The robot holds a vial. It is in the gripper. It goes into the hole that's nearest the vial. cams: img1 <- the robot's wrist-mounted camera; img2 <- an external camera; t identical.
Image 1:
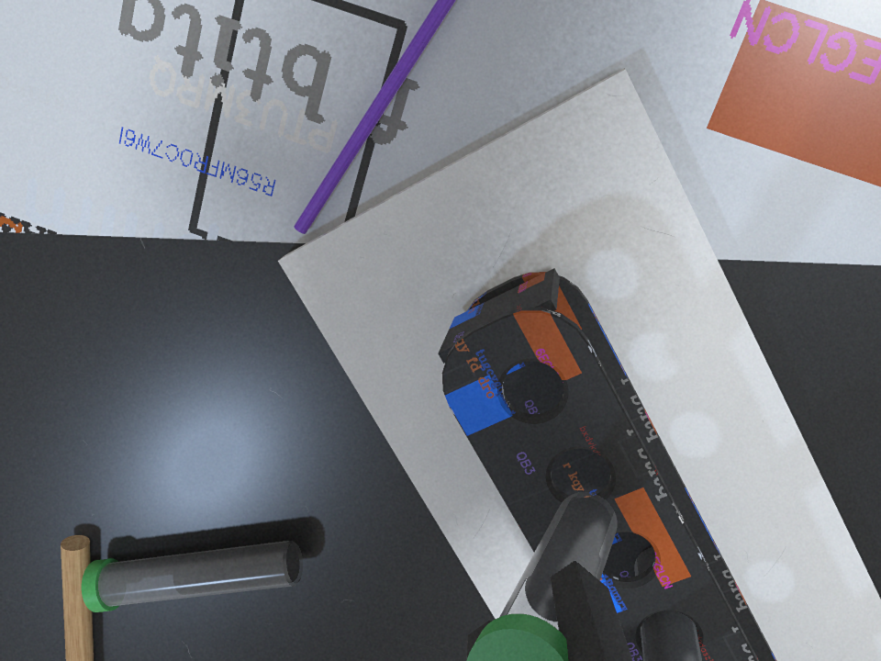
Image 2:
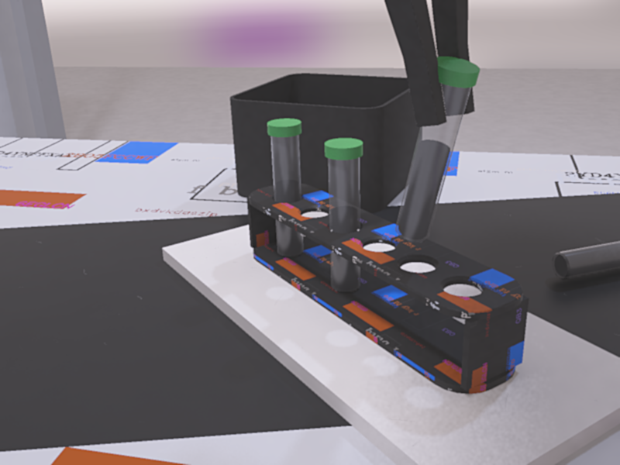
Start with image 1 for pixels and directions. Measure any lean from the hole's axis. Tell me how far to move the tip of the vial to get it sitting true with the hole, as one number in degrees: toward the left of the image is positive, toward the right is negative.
9°
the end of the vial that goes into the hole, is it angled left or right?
right
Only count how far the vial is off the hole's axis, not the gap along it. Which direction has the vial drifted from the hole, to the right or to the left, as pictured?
It has drifted to the right.
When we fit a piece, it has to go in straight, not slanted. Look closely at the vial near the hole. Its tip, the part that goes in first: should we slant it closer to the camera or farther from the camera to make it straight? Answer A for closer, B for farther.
A
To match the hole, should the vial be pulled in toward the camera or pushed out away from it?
Pulled in
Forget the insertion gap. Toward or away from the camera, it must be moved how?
Toward the camera
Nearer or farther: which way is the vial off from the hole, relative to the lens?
Farther
